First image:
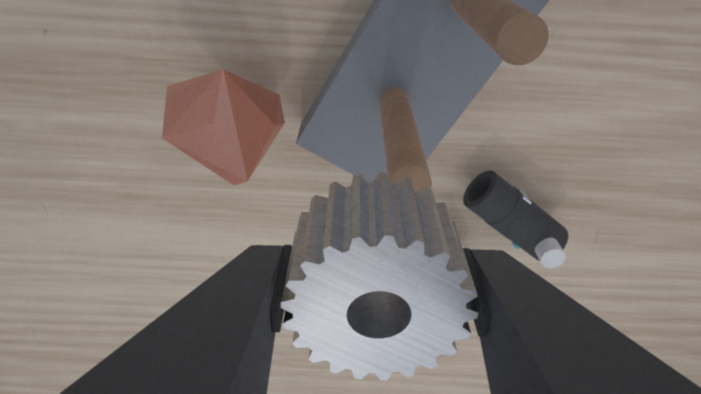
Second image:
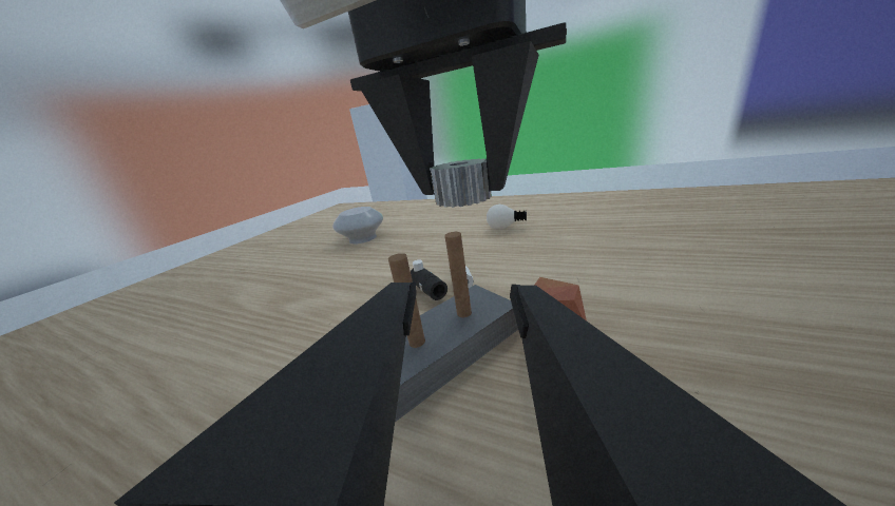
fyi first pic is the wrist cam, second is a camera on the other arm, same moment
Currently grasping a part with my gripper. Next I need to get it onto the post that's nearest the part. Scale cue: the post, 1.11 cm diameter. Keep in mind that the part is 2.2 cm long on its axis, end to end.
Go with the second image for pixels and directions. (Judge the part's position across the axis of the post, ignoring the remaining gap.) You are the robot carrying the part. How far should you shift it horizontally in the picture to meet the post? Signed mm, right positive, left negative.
-9.8 mm
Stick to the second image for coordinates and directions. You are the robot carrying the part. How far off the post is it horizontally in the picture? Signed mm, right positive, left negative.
+9.8 mm
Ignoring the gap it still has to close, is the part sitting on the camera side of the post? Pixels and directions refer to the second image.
Yes
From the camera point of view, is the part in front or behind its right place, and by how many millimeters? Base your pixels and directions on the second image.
In front, 1.5 mm
